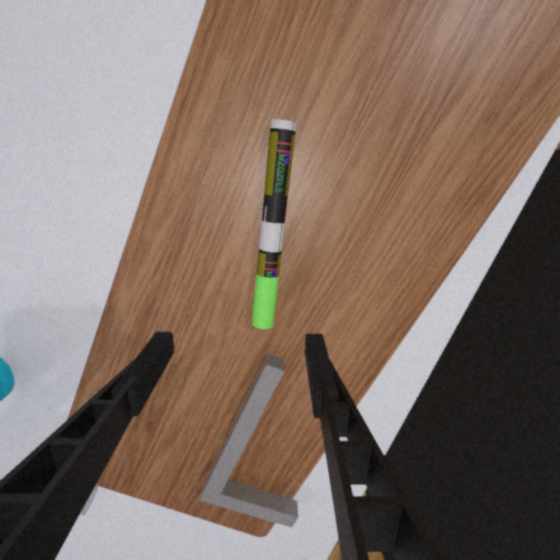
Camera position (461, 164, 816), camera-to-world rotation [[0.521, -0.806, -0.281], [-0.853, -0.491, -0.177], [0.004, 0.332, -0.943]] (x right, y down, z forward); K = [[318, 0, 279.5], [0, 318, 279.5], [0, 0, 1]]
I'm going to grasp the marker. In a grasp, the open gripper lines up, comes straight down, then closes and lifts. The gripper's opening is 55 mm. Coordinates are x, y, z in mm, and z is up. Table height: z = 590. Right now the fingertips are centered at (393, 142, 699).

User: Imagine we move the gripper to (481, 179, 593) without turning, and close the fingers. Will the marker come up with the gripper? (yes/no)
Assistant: yes
